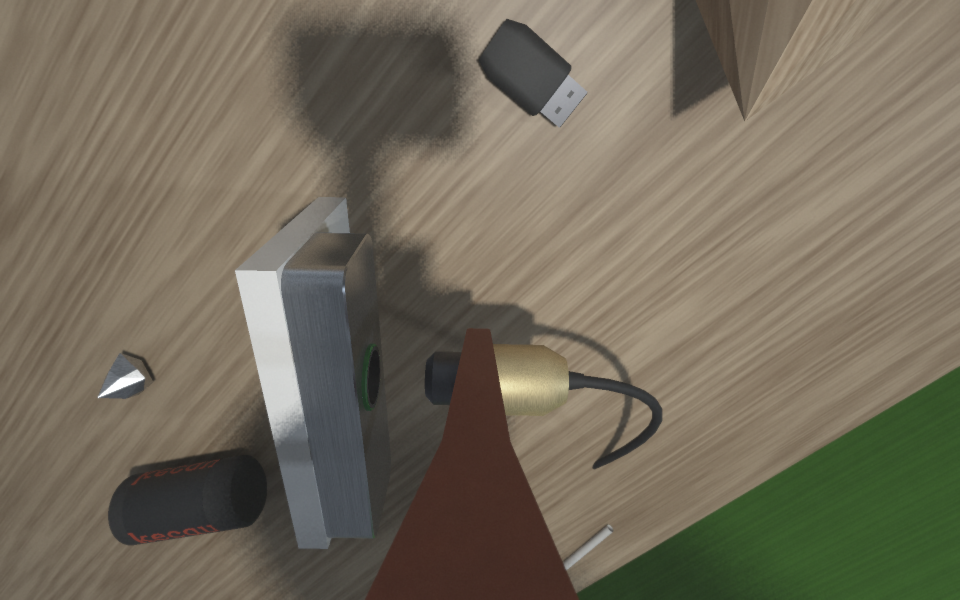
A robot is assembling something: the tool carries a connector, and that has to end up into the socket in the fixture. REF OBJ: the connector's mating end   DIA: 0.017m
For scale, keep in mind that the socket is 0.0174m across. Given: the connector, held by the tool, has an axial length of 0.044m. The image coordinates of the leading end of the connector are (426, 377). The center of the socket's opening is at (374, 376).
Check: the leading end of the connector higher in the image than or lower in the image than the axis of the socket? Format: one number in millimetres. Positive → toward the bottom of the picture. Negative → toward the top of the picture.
0
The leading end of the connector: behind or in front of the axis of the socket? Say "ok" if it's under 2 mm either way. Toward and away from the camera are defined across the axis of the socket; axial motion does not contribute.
ok
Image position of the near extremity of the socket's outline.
(368, 376)
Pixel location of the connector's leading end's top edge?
(427, 359)
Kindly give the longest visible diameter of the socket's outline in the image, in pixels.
55 px
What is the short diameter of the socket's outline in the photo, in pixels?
11 px
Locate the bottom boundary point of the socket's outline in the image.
(372, 404)
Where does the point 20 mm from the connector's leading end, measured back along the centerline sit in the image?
(488, 379)
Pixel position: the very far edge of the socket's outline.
(379, 377)
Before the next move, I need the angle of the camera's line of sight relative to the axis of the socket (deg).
78°
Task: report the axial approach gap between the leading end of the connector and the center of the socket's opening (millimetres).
17 mm
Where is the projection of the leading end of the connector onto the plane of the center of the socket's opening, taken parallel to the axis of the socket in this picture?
(374, 376)
